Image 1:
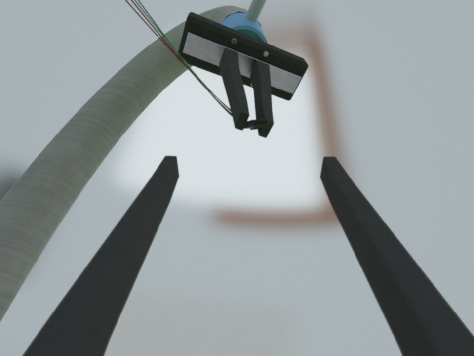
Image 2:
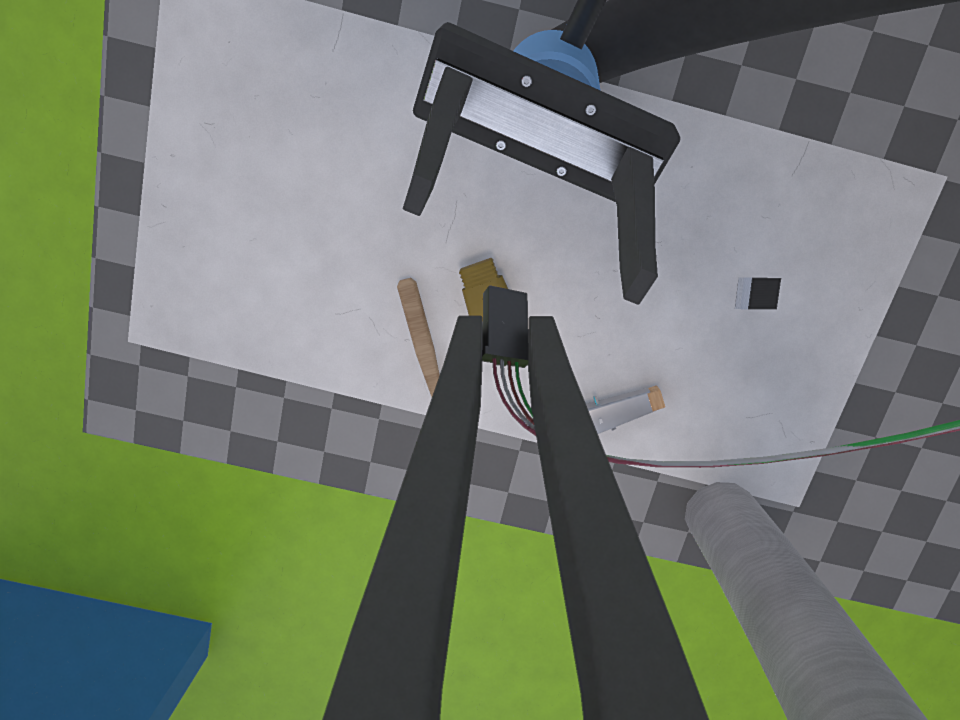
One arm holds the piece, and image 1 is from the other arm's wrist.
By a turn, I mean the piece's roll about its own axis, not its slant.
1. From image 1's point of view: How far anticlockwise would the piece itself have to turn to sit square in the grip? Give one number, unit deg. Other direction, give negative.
-21

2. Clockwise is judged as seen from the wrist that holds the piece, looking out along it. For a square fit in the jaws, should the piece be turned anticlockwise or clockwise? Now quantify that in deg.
anticlockwise, 21°
